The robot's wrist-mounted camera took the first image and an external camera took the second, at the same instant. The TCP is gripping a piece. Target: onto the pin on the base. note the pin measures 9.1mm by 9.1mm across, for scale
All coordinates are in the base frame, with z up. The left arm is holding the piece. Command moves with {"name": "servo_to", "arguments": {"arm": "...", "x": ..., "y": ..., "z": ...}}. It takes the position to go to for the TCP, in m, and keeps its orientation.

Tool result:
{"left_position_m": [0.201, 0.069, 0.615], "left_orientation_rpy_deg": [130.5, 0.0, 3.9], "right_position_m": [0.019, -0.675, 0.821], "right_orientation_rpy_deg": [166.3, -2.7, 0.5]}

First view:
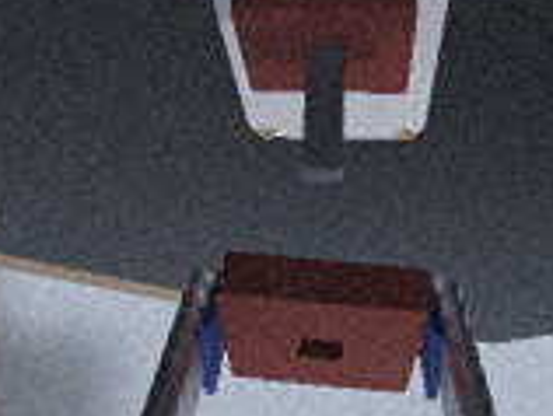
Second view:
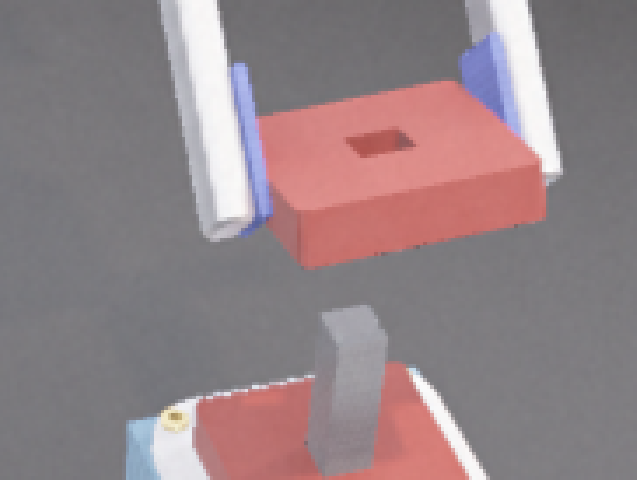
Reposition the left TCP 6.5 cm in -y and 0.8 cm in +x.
{"name": "servo_to", "arguments": {"arm": "left", "x": 0.209, "y": 0.004, "z": 0.615}}
